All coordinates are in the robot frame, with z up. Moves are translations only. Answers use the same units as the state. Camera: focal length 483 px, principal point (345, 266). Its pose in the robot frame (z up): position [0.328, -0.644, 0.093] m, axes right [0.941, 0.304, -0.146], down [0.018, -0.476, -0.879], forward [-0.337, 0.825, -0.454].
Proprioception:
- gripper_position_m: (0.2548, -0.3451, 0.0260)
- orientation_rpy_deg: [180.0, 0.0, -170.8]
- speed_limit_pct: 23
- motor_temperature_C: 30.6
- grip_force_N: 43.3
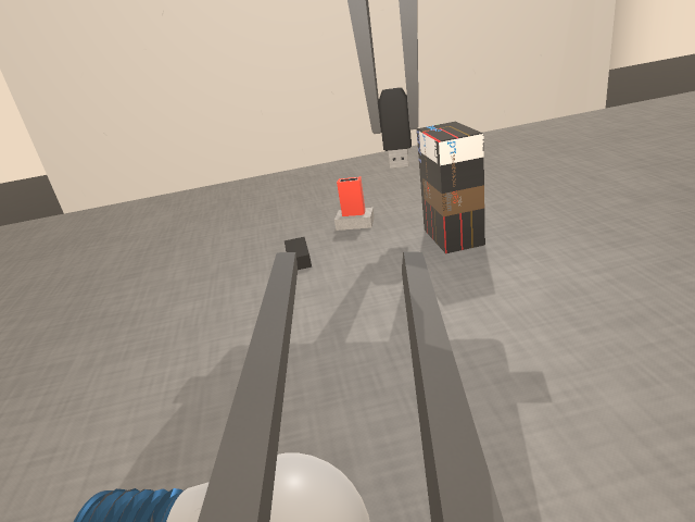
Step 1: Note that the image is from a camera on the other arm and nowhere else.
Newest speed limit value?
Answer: 23%

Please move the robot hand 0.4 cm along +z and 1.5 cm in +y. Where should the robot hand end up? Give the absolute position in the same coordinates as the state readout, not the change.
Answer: (0.2548, -0.3301, 0.0300)
